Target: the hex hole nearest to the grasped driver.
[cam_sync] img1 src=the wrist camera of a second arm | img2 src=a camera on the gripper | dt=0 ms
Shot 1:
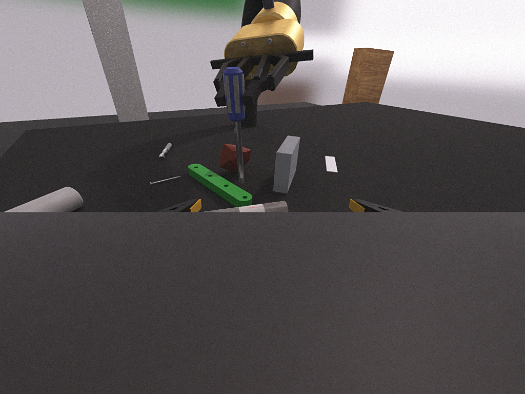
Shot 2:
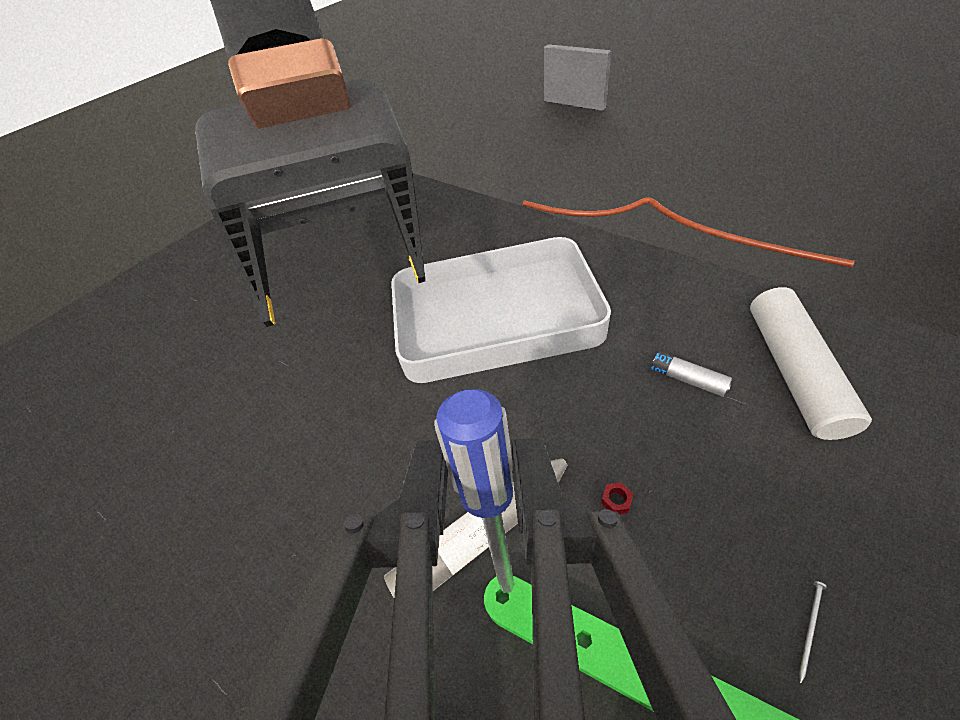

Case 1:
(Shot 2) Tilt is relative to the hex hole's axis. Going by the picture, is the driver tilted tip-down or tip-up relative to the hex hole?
tip-down
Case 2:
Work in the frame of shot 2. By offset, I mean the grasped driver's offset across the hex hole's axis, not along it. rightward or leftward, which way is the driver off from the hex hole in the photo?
rightward
